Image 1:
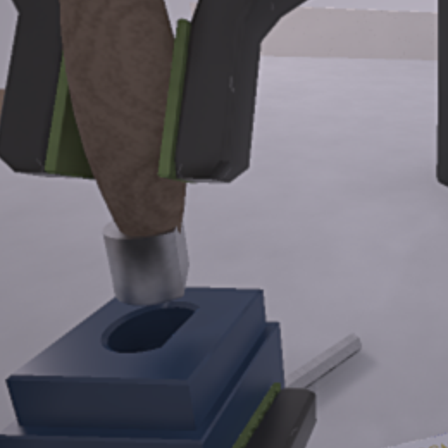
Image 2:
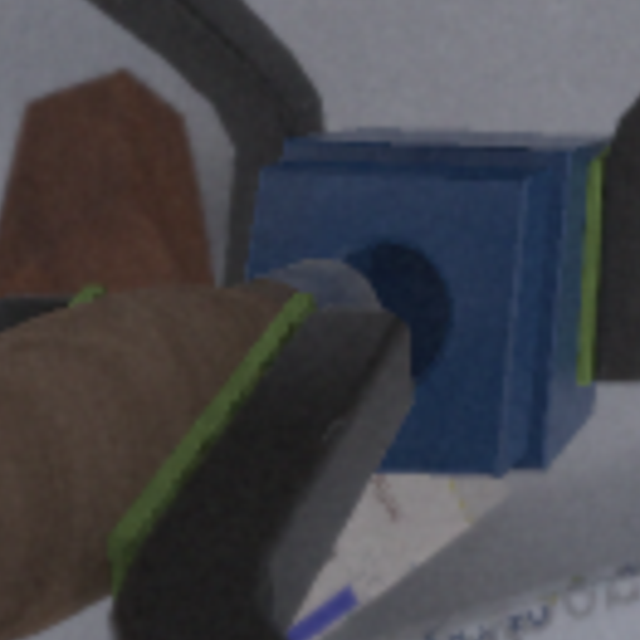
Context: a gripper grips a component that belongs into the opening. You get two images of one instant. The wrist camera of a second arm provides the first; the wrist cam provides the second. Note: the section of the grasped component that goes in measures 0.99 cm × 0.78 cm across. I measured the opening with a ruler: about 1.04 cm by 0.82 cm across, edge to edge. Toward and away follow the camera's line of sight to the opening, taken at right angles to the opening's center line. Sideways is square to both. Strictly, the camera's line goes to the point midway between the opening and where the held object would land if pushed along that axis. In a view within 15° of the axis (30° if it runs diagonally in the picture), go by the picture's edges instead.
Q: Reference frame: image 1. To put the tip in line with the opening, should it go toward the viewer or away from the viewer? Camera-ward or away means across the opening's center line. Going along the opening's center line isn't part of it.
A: Away
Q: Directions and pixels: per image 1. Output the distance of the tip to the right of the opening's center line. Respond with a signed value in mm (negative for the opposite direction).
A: 1.5
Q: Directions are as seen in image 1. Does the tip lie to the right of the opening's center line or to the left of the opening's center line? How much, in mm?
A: 1.5 mm right
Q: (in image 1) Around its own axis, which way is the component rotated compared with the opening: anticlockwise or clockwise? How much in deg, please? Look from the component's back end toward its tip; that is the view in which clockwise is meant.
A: 25.0° anticlockwise
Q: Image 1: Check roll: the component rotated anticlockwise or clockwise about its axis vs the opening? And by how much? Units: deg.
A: 25.0° anticlockwise
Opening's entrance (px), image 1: [154, 325]
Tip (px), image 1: [162, 285]
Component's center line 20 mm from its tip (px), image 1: [137, 134]
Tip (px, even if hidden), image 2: [314, 333]
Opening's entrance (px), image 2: [376, 319]
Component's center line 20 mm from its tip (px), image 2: [154, 413]
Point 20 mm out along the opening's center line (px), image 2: [243, 388]
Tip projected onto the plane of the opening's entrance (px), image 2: [349, 316]
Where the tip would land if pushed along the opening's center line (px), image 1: [168, 326]
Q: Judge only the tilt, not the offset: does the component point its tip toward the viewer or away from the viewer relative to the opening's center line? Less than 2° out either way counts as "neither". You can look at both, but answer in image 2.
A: neither
